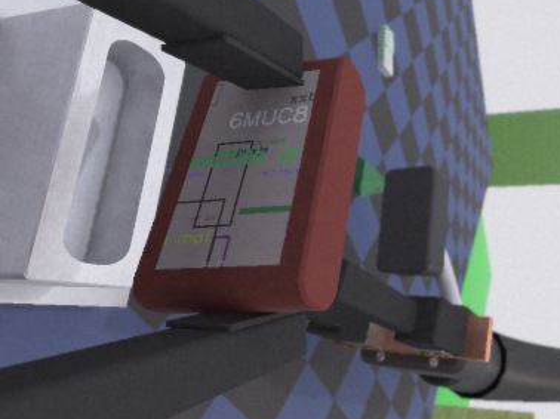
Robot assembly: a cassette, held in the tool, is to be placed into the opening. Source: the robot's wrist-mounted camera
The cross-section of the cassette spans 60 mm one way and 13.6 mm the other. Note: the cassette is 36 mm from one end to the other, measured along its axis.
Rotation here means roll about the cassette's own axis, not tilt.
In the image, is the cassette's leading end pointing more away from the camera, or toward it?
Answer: Away
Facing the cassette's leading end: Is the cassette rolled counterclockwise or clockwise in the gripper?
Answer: Counterclockwise
